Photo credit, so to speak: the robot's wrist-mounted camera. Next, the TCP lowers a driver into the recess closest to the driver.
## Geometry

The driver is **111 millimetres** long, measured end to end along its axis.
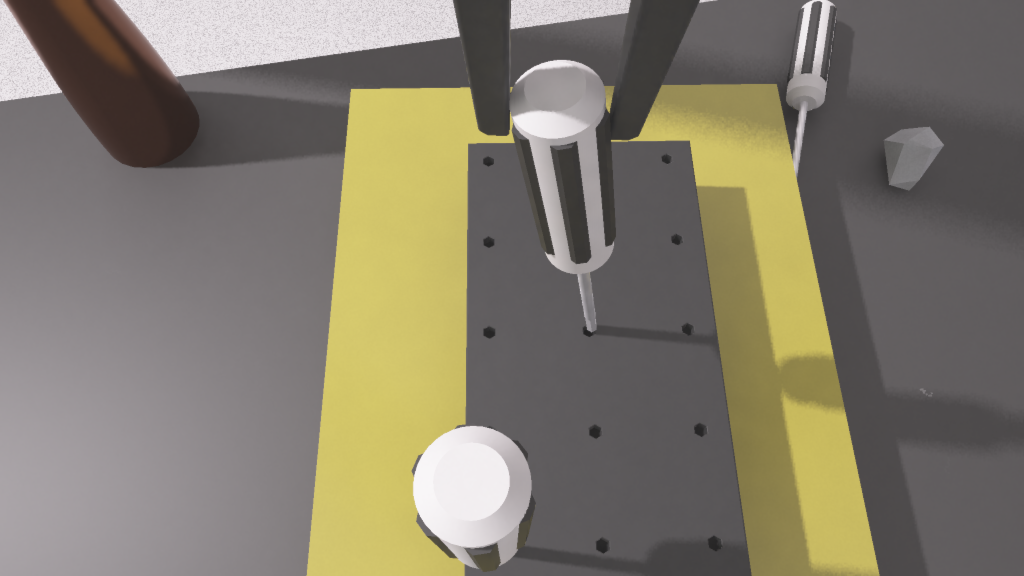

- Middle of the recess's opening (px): (589, 330)
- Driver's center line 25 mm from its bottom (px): (586, 294)
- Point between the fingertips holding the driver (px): (558, 129)
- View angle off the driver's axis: 21 degrees
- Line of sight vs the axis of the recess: 22 degrees
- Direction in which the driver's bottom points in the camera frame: [0.15, 0.41, 0.90]
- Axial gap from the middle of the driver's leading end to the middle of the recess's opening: 2 mm
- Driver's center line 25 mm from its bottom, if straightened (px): (601, 294)
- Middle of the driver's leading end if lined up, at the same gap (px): (589, 328)
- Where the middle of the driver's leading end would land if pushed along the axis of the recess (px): (591, 329)
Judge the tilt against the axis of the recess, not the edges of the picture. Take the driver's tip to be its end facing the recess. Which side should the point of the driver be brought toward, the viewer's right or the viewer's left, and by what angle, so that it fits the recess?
The viewer's left, 9°
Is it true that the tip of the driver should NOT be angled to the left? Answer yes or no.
no
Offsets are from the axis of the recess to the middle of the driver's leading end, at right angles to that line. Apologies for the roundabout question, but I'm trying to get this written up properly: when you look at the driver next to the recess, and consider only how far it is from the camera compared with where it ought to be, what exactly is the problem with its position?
It's too far from the camera
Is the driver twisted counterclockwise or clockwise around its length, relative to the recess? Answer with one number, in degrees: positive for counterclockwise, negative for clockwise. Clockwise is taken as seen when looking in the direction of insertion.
-3
